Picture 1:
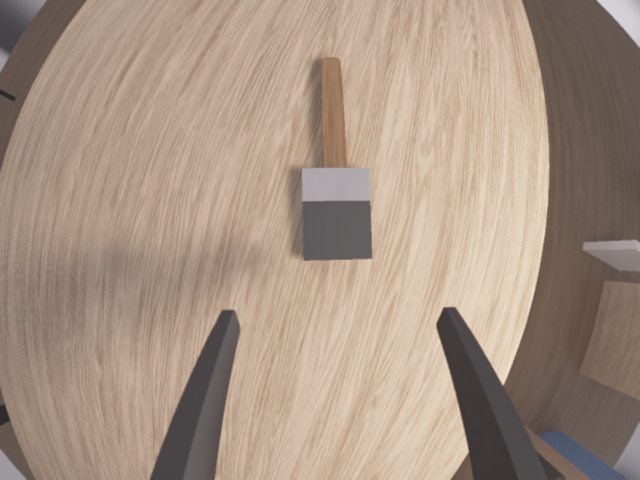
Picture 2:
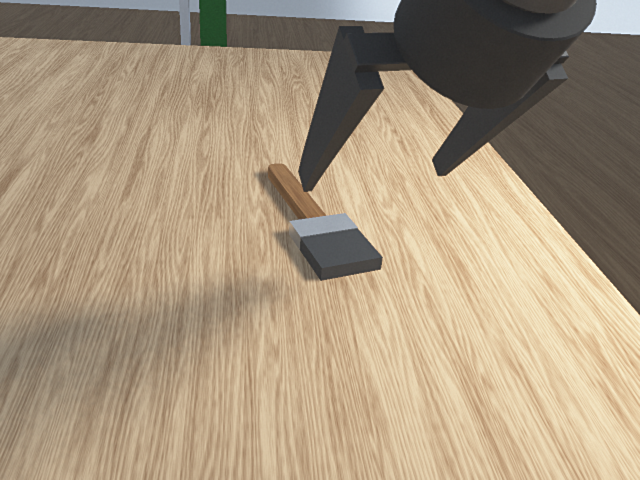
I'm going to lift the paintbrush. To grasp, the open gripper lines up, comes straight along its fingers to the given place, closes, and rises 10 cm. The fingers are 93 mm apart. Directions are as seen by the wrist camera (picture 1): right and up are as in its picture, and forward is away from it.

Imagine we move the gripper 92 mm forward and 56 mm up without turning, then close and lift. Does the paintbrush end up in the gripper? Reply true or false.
true

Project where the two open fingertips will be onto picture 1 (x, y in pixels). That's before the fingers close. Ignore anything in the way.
(272, 214) and (390, 214)

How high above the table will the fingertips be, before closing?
8 mm
